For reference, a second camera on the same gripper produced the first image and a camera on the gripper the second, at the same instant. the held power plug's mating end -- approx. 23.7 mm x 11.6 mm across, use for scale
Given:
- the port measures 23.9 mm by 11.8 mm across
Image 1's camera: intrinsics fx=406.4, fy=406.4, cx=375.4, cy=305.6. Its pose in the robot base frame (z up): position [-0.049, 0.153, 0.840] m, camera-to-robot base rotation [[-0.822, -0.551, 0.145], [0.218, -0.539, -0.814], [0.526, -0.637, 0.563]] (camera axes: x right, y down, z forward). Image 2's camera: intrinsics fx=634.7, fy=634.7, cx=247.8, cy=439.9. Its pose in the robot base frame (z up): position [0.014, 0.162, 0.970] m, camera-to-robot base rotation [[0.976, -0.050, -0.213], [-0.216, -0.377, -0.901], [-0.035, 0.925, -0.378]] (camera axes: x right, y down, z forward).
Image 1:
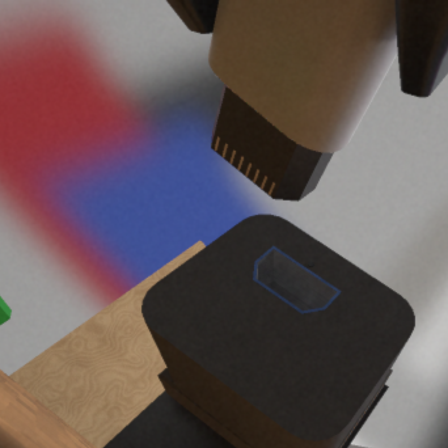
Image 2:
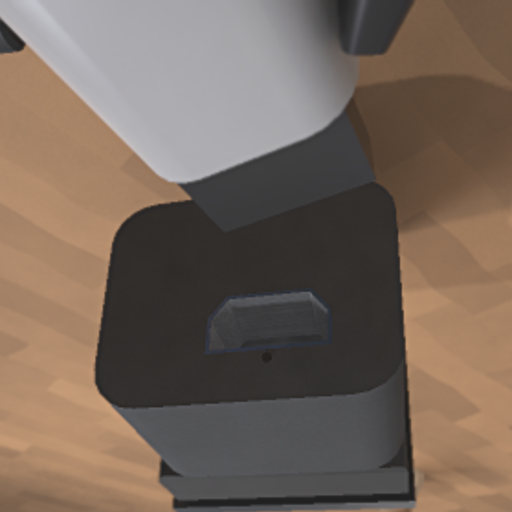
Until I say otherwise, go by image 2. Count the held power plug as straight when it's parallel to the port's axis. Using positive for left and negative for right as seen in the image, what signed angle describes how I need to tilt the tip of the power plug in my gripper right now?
15°
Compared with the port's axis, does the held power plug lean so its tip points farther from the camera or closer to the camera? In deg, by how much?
Farther, 8°
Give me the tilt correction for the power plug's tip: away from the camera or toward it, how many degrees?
Toward the camera, 8°
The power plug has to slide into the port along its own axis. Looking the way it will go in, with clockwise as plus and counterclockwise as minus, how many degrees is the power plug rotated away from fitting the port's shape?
-4°
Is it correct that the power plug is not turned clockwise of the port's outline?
Yes
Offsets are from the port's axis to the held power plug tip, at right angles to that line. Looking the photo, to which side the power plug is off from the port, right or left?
Right
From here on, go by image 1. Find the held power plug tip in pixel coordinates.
x=258, y=165
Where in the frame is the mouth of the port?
x=292, y=282
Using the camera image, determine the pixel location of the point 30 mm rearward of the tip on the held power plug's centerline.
x=308, y=30
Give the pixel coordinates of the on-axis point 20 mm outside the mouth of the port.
x=296, y=235
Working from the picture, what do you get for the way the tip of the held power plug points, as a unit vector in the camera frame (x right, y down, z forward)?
[-0.48, 0.52, 0.71]
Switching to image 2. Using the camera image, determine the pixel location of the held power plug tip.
x=293, y=174
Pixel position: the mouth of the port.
x=267, y=320
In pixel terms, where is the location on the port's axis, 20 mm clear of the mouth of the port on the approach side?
x=246, y=256
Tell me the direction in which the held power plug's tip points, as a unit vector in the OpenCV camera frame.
[0.42, 0.18, 0.89]
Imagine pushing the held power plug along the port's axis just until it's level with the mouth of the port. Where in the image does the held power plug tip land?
x=320, y=309
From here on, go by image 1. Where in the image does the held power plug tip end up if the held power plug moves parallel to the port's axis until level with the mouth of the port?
x=260, y=265
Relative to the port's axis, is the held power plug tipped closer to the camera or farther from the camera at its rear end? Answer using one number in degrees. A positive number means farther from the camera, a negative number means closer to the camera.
1
